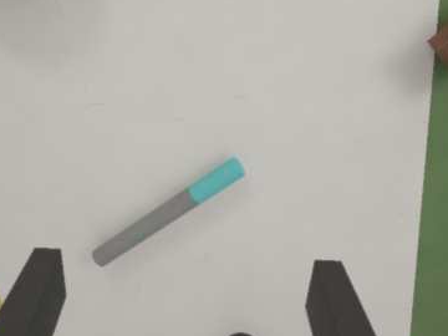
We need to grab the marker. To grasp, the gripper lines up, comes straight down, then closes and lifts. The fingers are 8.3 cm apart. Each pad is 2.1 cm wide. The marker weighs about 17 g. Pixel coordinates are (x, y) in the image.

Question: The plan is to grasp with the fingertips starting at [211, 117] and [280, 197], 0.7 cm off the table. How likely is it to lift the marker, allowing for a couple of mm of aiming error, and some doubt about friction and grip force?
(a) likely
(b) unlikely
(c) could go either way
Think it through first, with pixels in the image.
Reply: Way in: clear.
The fingers overlap it by 1.0 cm from their tips.
Width at the pads: 1.5 cm
Once gripped, the pads press on it head-on.
Weight: about 17 g
Center of mass: [165, 214], 6.9 cm horizontally from the middle of where it's gripped
The pads can hold that.
Answer: a
